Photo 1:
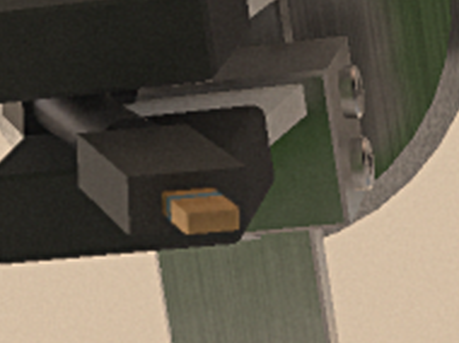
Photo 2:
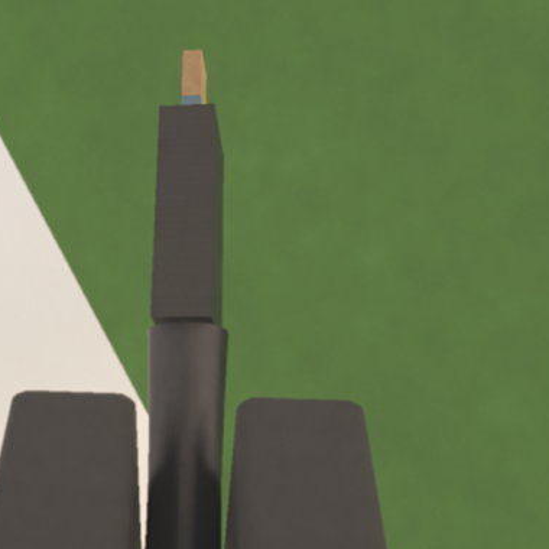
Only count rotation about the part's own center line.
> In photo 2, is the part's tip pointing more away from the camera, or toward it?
away
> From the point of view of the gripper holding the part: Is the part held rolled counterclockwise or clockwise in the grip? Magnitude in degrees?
counterclockwise, 7 degrees
